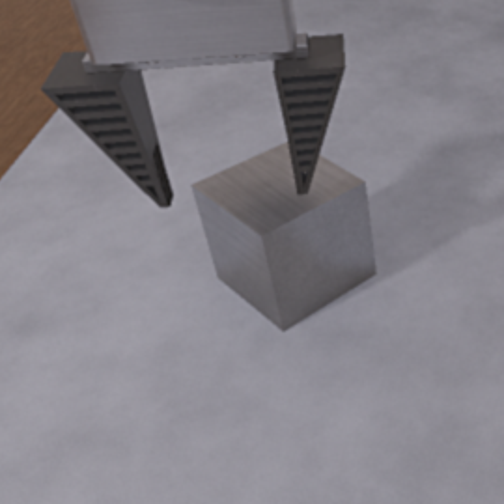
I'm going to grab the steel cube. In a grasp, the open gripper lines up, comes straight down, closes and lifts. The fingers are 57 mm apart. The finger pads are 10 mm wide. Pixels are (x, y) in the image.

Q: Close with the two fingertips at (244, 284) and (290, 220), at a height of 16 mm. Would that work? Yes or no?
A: No
